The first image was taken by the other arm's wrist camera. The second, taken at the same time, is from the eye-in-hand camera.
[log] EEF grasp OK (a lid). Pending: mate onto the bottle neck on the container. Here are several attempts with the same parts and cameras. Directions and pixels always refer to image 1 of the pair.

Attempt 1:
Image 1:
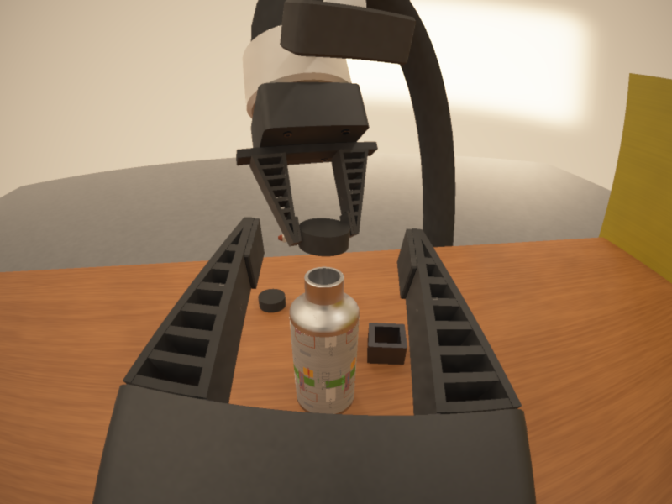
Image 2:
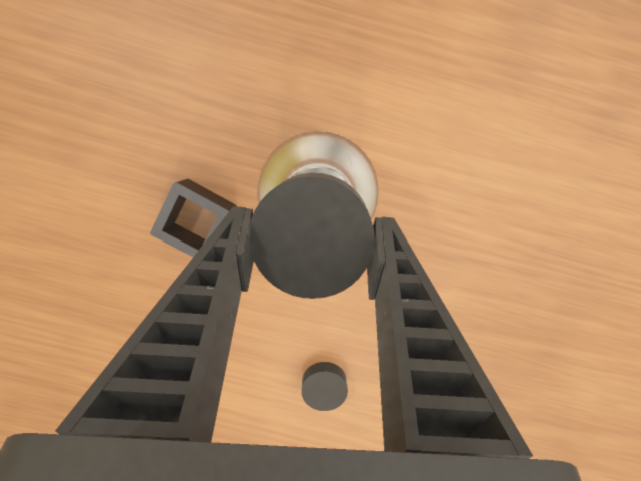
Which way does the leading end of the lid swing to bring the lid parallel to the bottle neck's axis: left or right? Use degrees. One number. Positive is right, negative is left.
3
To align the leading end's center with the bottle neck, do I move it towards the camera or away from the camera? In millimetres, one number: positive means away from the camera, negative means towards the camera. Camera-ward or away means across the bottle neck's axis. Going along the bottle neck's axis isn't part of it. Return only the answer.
-3
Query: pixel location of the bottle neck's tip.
(324, 276)

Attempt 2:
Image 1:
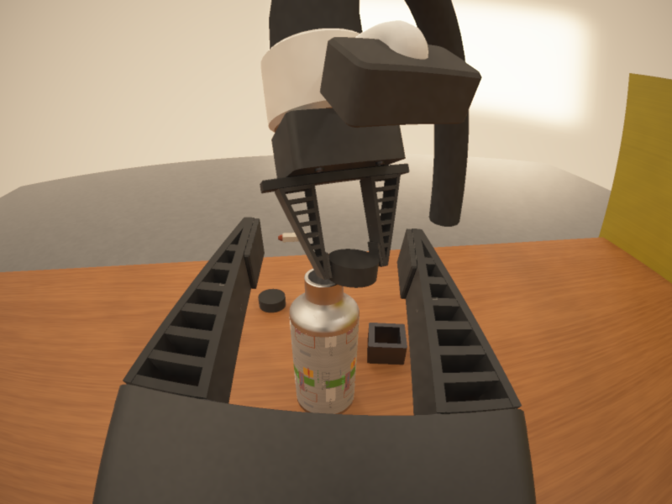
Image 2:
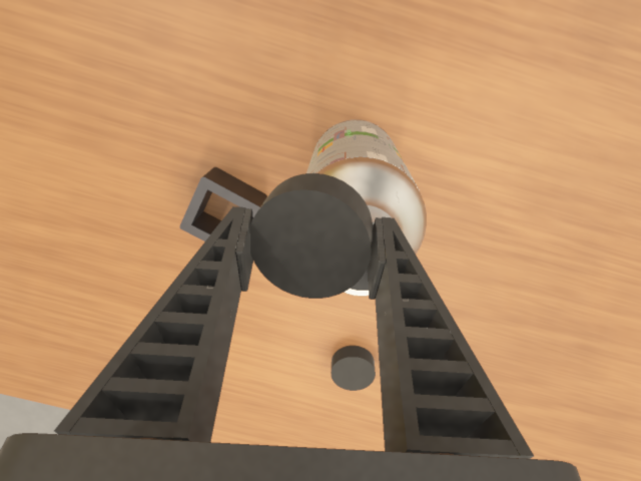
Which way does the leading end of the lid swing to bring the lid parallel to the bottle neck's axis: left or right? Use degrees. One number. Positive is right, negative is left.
3
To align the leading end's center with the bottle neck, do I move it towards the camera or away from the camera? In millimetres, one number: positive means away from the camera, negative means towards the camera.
5
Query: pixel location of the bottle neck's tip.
(324, 276)

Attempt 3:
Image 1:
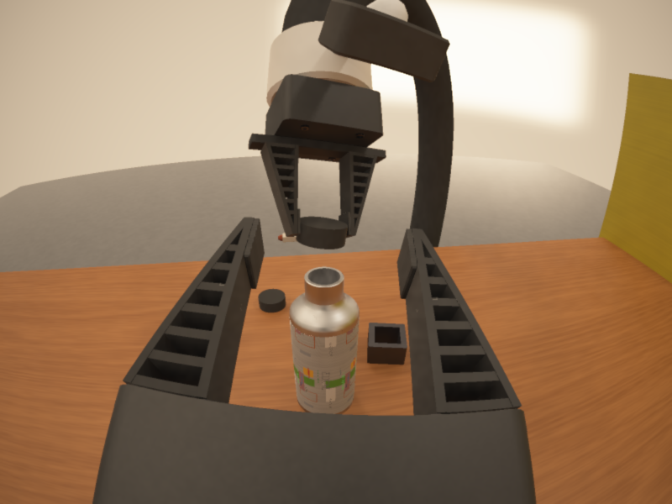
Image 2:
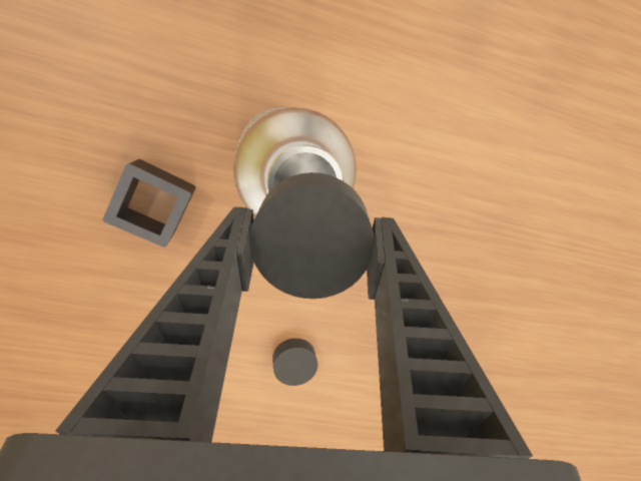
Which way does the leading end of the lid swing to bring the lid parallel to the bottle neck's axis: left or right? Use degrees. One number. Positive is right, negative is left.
7
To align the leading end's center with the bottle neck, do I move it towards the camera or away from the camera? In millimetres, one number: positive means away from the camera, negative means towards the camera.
-7
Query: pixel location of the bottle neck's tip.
(324, 276)
